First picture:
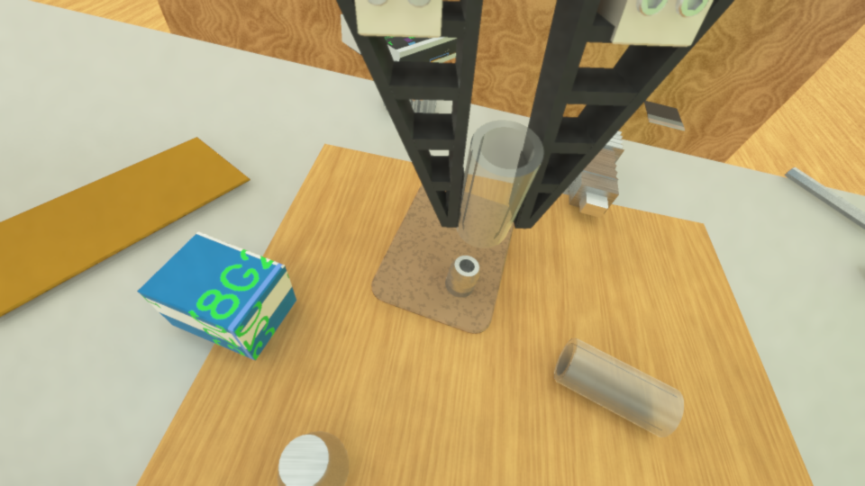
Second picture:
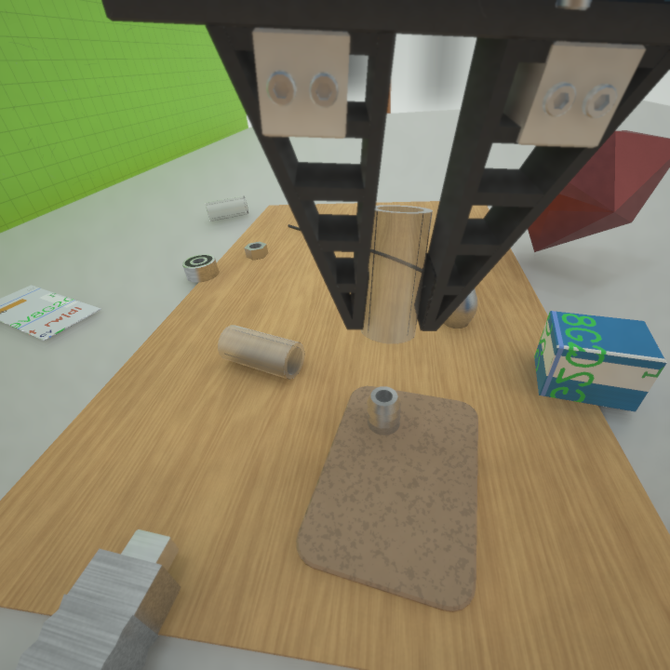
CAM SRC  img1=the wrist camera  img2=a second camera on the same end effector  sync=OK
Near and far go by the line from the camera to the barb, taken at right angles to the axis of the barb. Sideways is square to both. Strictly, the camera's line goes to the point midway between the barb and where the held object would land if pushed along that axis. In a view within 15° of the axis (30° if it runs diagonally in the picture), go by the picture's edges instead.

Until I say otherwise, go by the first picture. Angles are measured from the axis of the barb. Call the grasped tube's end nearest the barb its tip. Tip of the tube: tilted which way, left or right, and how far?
1.5° to the right
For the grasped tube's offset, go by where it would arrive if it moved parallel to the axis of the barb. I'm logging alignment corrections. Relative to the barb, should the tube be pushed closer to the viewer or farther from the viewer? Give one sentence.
It should be pushed farther from the viewer.
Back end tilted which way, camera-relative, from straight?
Toward the camera.
